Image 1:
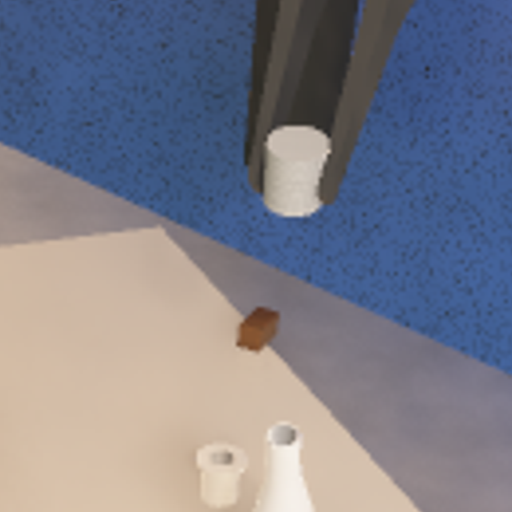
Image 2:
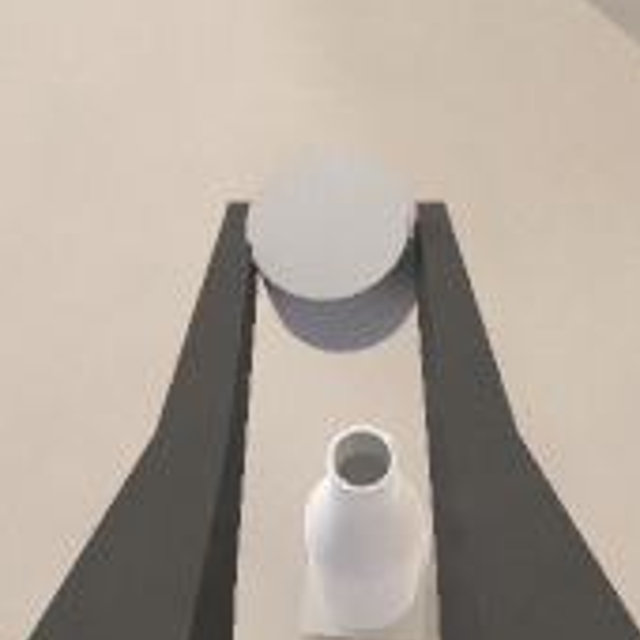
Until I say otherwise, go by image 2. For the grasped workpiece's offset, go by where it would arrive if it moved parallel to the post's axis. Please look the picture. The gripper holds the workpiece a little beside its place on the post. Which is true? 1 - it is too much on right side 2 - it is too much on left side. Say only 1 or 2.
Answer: 2
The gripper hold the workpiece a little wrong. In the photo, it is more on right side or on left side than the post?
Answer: Left side
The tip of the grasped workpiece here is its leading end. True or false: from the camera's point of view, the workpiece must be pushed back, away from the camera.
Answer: True
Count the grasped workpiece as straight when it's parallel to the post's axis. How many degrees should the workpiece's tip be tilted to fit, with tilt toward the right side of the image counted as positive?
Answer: -5°
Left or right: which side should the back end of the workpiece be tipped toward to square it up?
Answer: Right
